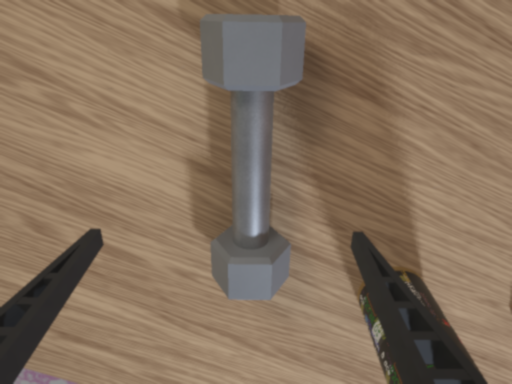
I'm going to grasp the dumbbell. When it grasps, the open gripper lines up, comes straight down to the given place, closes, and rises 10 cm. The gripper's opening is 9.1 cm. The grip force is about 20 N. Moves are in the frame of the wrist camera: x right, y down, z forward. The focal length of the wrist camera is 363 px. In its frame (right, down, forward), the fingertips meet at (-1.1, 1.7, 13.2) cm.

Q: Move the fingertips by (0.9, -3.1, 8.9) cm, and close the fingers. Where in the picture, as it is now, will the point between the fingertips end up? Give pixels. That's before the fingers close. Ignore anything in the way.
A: (252, 169)

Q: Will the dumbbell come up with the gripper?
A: Yes.
